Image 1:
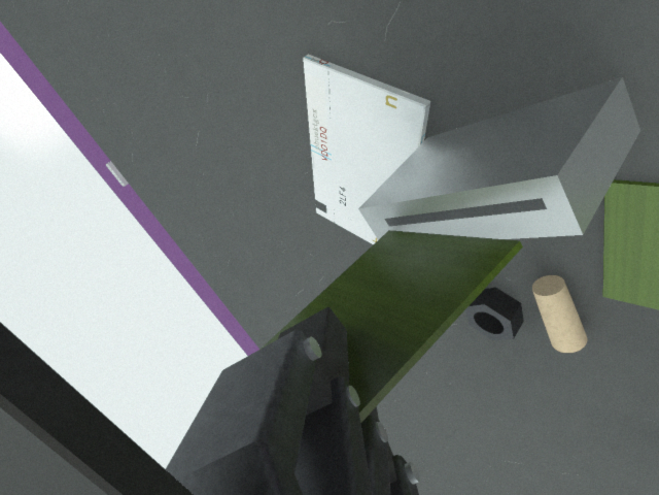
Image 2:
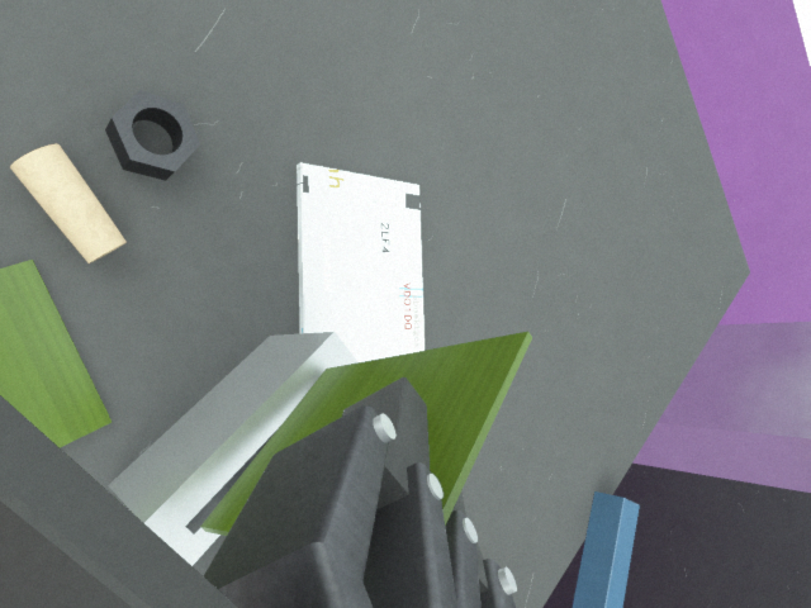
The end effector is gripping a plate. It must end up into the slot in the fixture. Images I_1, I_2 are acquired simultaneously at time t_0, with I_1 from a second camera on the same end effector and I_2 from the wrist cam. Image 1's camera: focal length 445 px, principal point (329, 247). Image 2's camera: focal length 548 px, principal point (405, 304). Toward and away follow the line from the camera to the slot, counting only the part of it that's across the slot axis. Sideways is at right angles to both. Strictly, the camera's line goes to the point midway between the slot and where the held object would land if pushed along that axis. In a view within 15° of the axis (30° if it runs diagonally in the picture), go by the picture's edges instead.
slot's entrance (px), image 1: (451, 214)
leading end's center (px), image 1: (444, 236)
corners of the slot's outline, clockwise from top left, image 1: (384, 218), (542, 198), (547, 209), (389, 226)
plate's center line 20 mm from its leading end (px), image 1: (402, 277)
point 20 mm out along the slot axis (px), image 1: (419, 254)
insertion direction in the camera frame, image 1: [0.61, -0.64, 0.47]
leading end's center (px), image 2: (272, 440)
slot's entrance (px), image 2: (268, 446)
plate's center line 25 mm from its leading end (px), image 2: (324, 438)
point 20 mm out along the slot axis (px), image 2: (297, 456)
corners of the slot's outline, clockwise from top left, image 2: (330, 373), (336, 381), (194, 534), (185, 526)
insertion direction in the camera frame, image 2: [-0.61, 0.07, 0.79]
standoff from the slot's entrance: 0.71 cm
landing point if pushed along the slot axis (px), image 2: (263, 437)
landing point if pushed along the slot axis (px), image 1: (454, 223)
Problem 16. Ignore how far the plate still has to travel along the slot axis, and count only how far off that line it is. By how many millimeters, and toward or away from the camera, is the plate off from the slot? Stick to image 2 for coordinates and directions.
2.7 mm toward the camera.
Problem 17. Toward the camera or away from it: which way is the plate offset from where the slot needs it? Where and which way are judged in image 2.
Toward
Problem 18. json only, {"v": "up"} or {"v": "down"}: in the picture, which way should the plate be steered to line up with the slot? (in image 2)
{"v": "down"}
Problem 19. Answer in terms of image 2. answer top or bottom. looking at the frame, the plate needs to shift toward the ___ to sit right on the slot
bottom
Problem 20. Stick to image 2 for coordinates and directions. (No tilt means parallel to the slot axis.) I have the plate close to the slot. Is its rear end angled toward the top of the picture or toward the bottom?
Top
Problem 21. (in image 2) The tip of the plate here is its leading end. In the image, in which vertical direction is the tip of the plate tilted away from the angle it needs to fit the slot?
Down
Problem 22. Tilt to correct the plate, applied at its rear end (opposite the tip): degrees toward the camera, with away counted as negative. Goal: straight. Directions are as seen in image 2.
5.1°
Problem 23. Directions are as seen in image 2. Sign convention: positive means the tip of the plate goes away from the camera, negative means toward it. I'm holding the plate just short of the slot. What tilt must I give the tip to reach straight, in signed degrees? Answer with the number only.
5.1
